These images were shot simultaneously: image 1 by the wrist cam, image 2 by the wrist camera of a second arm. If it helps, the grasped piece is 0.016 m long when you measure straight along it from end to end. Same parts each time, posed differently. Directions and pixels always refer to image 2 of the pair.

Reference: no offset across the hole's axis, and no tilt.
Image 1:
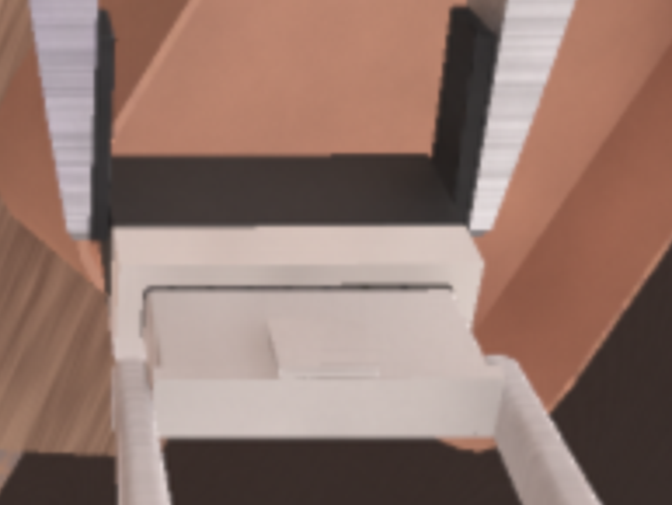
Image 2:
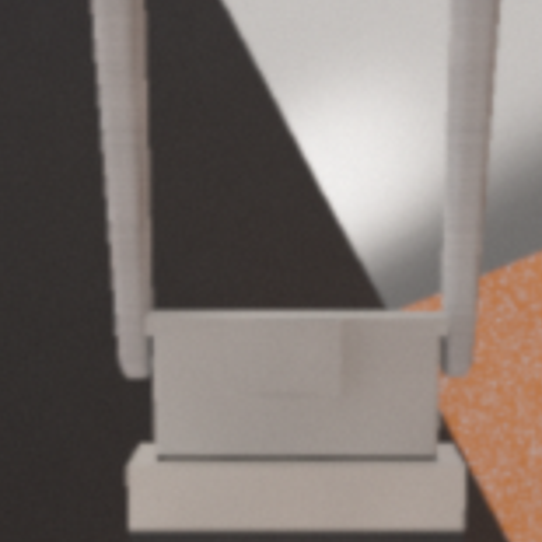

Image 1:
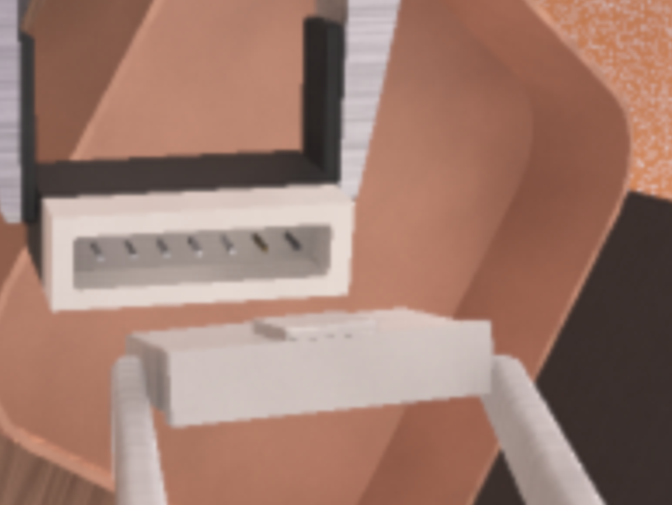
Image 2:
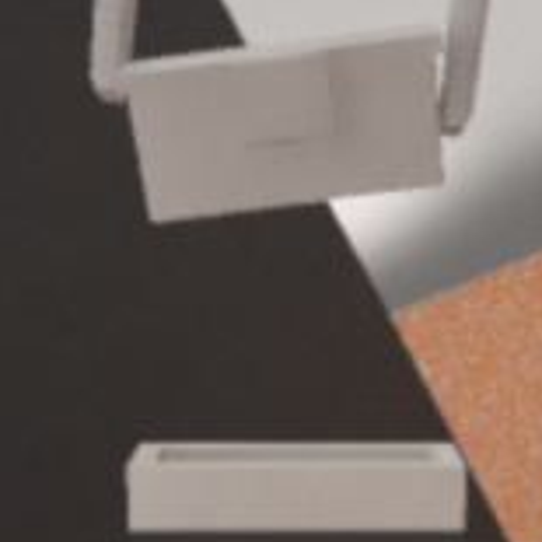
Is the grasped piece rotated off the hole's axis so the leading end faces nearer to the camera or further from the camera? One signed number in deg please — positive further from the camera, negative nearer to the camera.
+15

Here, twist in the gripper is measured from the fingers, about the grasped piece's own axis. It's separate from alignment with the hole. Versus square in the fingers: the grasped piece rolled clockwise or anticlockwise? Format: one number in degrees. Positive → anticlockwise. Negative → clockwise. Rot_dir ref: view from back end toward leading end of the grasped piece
+3

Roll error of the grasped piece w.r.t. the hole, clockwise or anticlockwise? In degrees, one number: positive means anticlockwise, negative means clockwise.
0

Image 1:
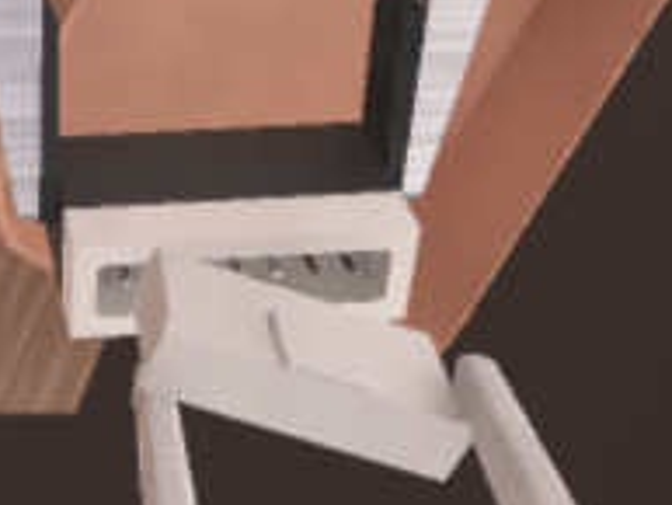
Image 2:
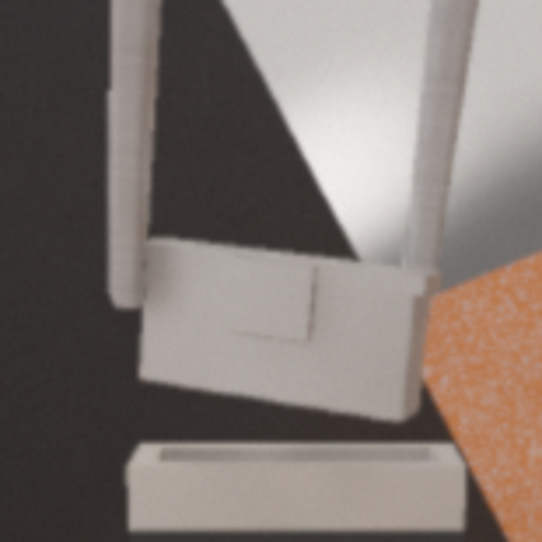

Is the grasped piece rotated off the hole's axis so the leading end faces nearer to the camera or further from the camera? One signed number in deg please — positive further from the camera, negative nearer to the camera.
+2

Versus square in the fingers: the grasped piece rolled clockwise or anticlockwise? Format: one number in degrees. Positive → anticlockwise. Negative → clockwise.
-21

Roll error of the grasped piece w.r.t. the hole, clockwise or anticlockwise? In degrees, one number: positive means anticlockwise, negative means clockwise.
-21

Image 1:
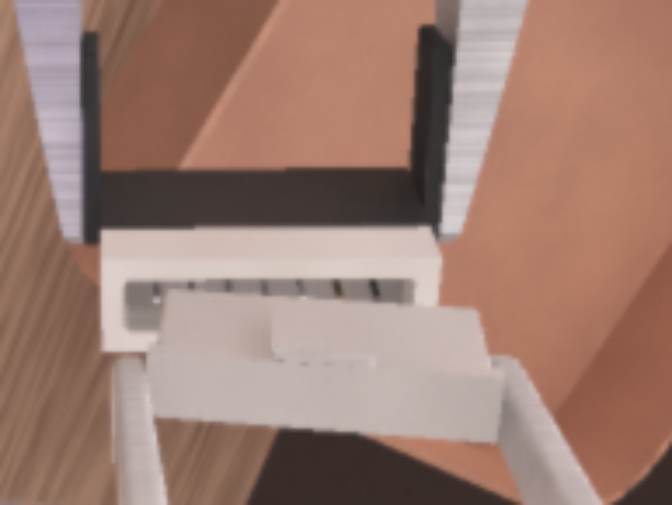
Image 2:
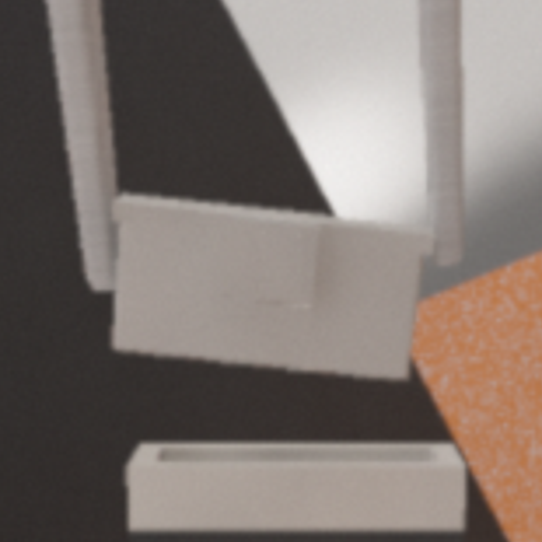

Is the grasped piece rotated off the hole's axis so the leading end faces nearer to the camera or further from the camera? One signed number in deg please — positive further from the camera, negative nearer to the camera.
+6

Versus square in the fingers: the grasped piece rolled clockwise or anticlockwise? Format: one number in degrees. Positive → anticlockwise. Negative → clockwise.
0

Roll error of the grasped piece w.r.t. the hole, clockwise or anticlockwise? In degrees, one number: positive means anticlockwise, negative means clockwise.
-1

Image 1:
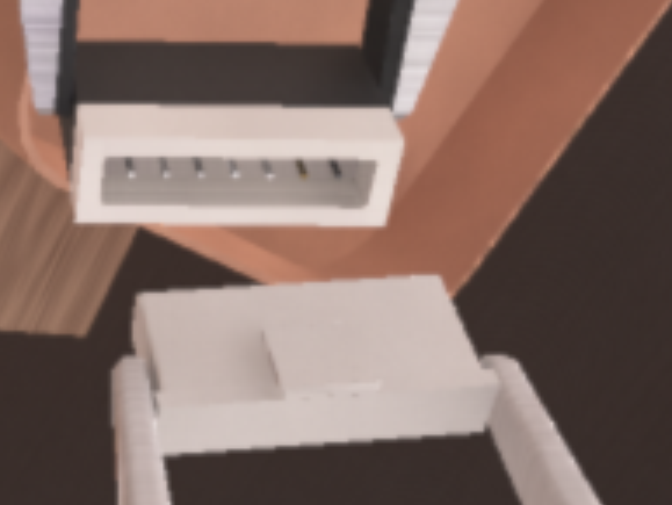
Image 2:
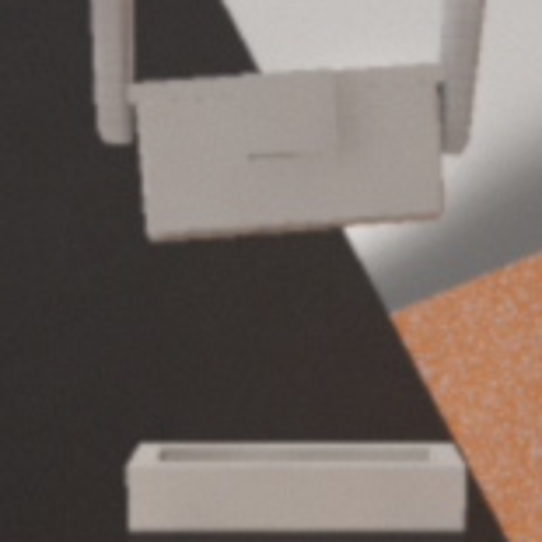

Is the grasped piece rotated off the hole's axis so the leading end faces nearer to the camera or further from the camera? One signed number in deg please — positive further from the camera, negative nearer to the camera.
-8

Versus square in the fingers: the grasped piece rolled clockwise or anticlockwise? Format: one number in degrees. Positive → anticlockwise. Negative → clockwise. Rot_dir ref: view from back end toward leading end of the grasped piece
-1

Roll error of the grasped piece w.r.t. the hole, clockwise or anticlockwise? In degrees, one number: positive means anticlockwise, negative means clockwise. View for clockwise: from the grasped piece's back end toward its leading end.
+2

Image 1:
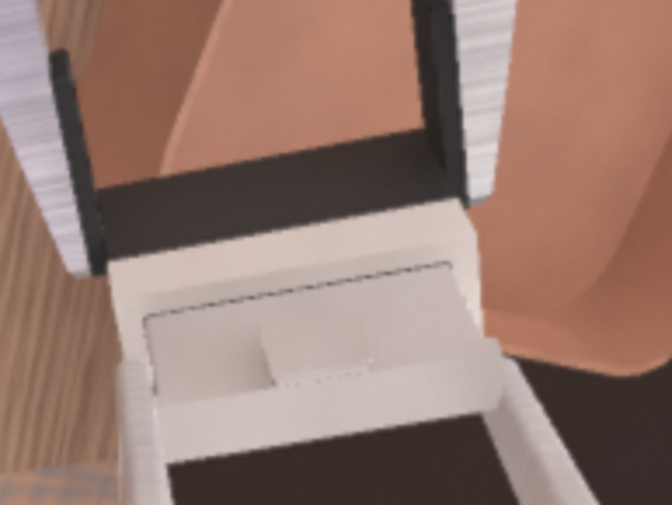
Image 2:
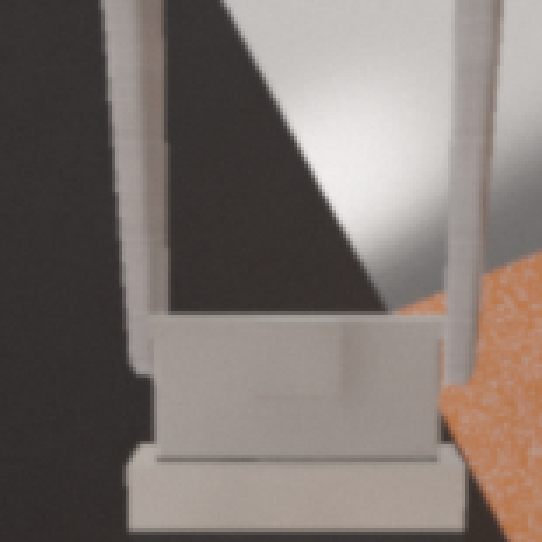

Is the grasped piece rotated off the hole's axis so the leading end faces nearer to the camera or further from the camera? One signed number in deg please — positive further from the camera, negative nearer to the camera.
0

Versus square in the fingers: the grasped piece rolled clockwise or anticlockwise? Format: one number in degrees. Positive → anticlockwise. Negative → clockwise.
+12

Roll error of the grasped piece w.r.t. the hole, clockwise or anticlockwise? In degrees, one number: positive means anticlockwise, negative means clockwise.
0
